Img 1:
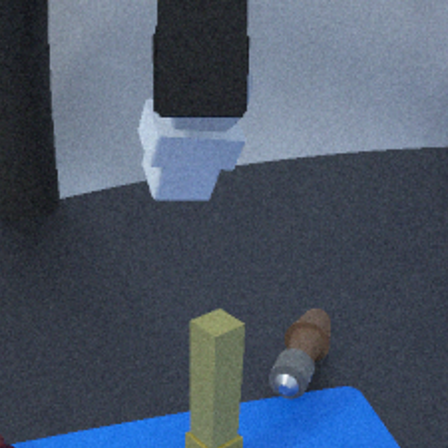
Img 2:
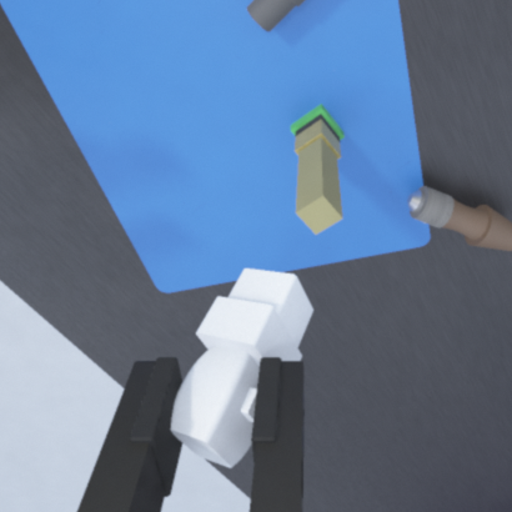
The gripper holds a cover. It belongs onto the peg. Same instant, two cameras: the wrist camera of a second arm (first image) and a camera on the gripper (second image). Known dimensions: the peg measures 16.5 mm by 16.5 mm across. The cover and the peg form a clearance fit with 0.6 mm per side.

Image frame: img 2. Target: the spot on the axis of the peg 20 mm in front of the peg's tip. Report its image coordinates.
(319, 241)

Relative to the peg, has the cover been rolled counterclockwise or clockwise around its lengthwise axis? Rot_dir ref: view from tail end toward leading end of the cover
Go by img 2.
clockwise

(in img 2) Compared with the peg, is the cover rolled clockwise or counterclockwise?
clockwise

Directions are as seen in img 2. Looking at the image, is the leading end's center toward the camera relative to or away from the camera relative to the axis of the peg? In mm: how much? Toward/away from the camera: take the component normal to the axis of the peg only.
16.8 mm toward

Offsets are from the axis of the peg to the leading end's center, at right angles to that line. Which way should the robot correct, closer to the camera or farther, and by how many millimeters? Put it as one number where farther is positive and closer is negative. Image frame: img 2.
+16.8 mm

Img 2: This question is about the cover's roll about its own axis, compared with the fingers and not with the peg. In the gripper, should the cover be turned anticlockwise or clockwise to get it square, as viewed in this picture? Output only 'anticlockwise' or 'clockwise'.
clockwise

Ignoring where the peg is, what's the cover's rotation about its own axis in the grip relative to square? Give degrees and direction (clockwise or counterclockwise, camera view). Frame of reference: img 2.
18° counterclockwise

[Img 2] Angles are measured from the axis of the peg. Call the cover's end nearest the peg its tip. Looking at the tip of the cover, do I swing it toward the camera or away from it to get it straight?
Away

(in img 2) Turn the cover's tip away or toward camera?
away

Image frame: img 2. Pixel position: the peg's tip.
(319, 215)

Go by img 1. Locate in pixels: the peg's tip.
(217, 322)

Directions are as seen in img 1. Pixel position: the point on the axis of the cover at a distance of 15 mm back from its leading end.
(185, 148)

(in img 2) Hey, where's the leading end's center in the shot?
(279, 289)

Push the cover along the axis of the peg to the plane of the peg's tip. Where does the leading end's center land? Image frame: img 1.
(177, 341)

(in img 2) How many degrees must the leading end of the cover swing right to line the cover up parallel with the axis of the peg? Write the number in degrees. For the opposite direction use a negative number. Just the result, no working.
-20

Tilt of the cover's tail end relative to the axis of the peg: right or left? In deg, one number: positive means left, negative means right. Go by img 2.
20

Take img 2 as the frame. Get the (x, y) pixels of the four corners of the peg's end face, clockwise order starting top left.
(295, 212), (323, 195), (343, 218), (315, 234)

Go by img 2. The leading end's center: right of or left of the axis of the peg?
left

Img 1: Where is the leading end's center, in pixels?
(175, 180)

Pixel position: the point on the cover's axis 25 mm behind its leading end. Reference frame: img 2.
(246, 356)

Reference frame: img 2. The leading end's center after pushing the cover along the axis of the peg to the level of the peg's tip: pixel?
(288, 185)

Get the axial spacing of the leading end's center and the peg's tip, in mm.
68.9

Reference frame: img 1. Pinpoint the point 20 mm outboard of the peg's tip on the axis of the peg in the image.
(219, 281)

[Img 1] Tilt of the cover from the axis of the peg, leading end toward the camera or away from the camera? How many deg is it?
21° away

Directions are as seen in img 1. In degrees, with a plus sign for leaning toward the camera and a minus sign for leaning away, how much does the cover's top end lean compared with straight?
+21°
